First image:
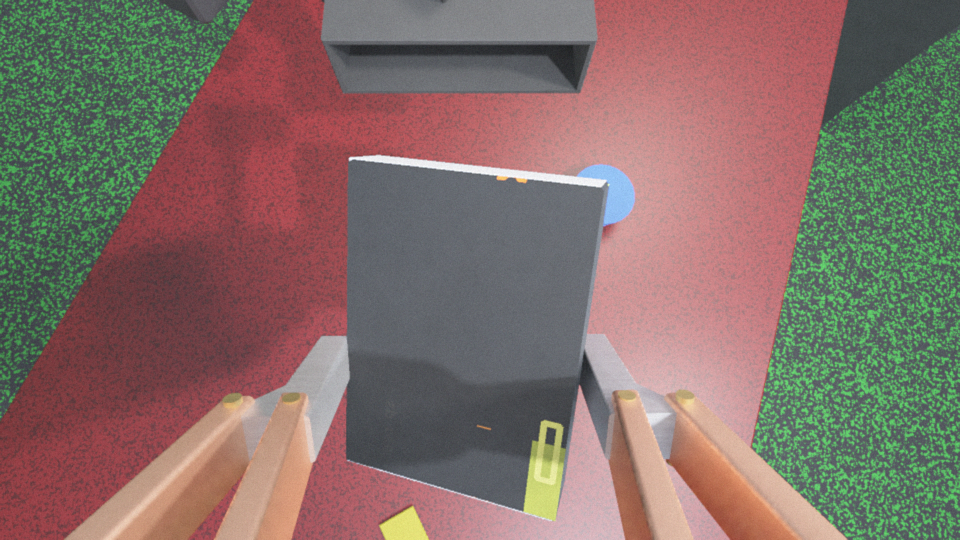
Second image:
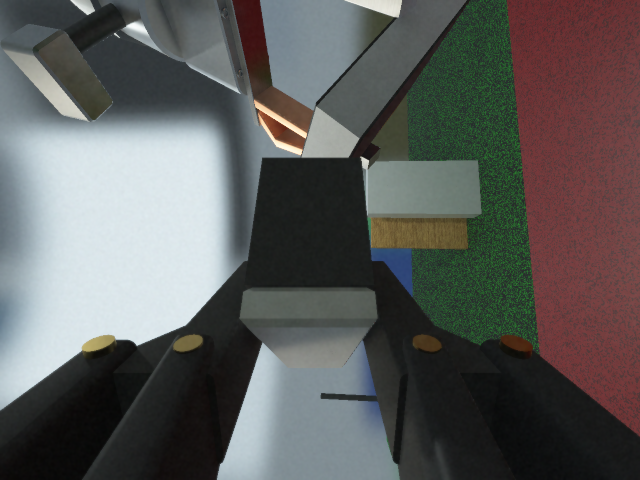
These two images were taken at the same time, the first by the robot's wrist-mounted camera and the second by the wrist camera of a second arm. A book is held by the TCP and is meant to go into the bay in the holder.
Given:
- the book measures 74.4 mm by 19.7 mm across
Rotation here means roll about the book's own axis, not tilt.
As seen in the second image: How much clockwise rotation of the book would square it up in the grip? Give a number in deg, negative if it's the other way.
-18.3
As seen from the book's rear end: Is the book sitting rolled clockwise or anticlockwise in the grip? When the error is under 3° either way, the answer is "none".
anticlockwise
